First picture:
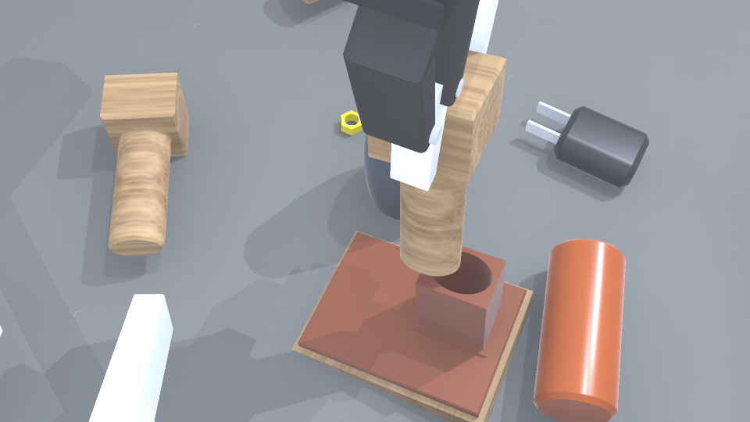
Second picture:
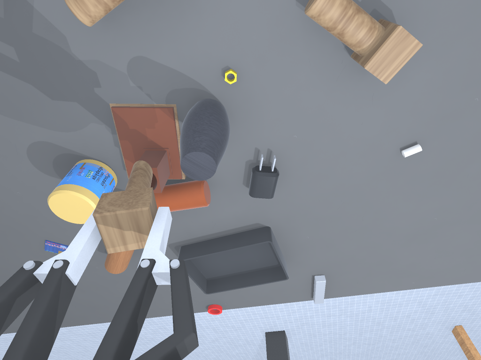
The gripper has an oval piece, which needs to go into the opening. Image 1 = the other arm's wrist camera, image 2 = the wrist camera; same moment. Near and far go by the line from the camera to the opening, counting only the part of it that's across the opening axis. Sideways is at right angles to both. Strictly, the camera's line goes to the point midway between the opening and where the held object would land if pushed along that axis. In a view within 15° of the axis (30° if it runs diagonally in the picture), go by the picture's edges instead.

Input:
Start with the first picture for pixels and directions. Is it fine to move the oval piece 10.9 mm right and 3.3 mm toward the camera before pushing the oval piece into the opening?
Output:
No. Tilt the oval piece's back end 3° left and 11° toward the camera, pivoting on its tip. Then make that move, and push it straight in.
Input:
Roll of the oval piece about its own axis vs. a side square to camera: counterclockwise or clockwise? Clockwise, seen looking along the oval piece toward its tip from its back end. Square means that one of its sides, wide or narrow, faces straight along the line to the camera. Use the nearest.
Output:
Clockwise
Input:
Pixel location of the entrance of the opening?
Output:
[460, 272]
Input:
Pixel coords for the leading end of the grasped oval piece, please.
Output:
[429, 259]
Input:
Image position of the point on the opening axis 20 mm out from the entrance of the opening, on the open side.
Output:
[461, 242]
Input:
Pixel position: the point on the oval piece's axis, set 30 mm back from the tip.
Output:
[432, 198]
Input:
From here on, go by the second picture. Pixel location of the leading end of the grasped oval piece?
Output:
[142, 171]
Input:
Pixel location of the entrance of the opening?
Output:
[147, 180]
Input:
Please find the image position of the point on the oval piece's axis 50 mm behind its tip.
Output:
[134, 205]
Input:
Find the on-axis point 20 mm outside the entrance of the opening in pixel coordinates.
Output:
[140, 193]
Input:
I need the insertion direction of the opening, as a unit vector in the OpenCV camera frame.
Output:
[0.00, -0.52, 0.85]
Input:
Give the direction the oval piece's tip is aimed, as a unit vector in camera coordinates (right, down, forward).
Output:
[-0.20, -0.49, 0.85]
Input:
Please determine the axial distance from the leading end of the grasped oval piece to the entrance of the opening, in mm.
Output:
3.3 mm
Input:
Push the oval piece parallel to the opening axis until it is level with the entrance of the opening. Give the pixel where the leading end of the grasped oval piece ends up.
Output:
[144, 169]
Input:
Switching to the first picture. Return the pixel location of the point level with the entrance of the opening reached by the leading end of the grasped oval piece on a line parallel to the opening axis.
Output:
[430, 264]
